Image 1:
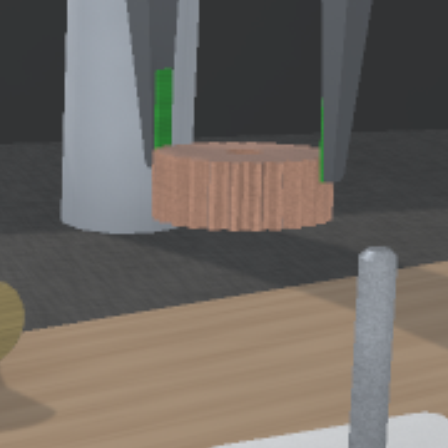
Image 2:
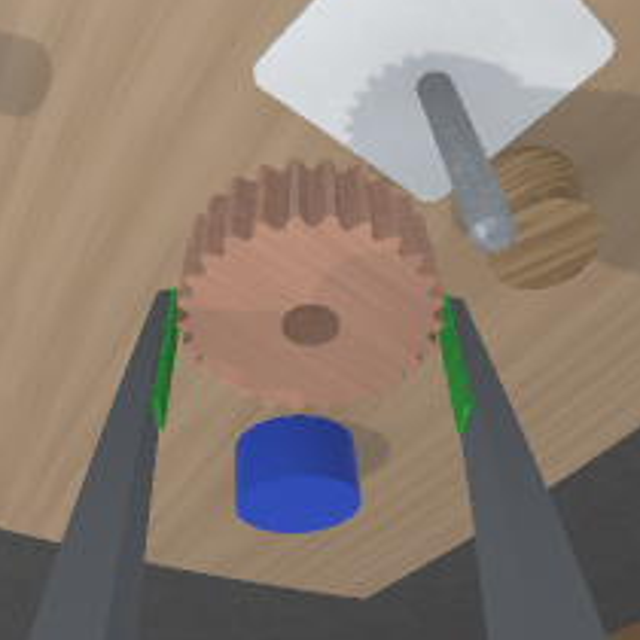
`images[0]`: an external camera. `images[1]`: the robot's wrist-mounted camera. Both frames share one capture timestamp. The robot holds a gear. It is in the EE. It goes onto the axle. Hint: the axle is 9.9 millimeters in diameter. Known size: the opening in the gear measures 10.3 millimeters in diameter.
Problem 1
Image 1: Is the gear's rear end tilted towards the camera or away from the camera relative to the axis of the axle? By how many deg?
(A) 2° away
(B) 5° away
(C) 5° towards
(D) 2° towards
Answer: B
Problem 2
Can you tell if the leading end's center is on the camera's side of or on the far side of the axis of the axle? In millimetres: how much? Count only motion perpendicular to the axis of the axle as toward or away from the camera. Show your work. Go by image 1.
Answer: Image 1: leading end at (242, 216), axle at (378, 249)
Image 2: leading end at (309, 263), axle at (496, 240)
Let g be the gap along the axis, d the offset away from image 1's camera, and s the offset to the right in image 1
s ≈ -35.5 mm
In image 1 it looks 6.8 mm out along the axis: 0.97 g + 0.26 d + 0.01 s = 6.8
In image 2 it looks -8.6 mm out along the axis: 0.71 g - 0.7 d + 0.04 s = -8.6
Solving: g = 3.6 mm, d = 13.9 mm
Answer: Far side, 13.9 mm
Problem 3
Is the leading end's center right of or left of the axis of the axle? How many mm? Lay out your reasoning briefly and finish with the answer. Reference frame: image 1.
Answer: Leading end at (242, 216), axle at (378, 249)
Gap along the axis ≈ 3.8 mm
Pushed straight on, it lands at (242, 230)
Its miss has a component of 137.2 px left
Scale that way ≈ 3.87 px/mm
Offset = 137.2 / 3.87 = 35.5 mm
Answer: Left, 35.5 mm
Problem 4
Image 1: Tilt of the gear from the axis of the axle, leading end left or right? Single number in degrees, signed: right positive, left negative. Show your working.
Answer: Leading end at (242, 216)
10 mm back along its center line: (243, 178)
If it were straight, that would be at (244, 179)
The difference has a component of 0.8 px left
At about 3.86 px/mm, that's 0.8 / 3.86 = 0.2 mm
Its rear end leans asin(0.2 / 10) = 1° that way, so its leading end points right
Answer: 1
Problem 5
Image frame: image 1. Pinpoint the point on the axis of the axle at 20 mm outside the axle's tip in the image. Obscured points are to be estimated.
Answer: (383, 173)
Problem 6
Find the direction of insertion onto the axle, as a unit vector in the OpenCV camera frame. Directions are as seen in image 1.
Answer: [-0.07, 0.99, 0.15]
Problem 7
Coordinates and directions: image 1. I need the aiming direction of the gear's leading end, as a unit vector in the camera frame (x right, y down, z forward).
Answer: [-0.04, 1.00, 0.07]
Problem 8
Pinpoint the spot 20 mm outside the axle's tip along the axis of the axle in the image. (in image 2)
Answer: (523, 313)
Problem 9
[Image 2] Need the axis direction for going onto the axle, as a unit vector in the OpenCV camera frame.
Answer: [-0.07, -0.75, 0.65]
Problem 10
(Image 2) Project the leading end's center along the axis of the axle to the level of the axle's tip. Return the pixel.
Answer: (307, 249)
